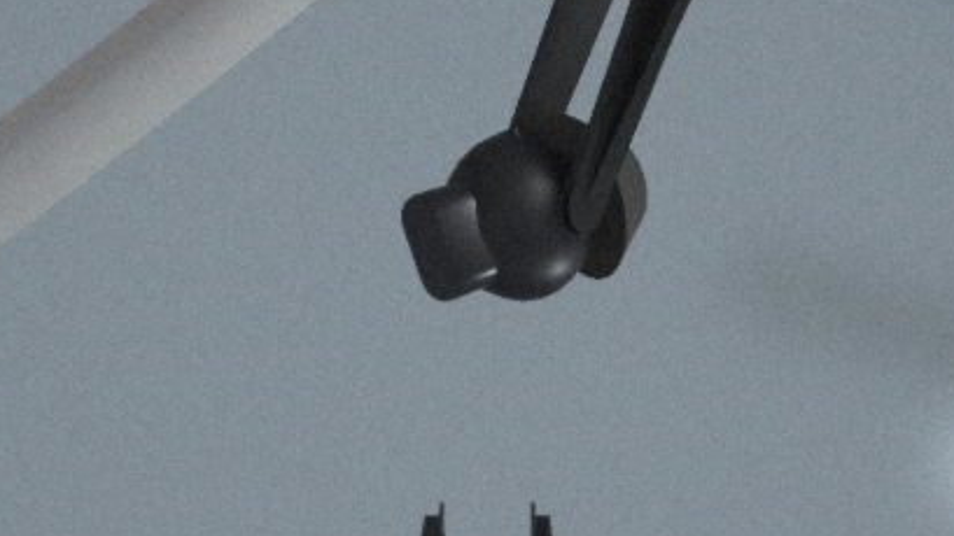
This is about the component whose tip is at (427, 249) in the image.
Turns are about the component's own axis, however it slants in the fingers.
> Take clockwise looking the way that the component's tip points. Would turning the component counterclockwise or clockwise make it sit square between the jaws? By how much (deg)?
counterclockwise, 14.2 deg
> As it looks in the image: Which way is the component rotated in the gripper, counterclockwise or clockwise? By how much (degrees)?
counterclockwise, 14.2 deg
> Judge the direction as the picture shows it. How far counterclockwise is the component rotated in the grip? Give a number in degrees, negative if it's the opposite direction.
14.2
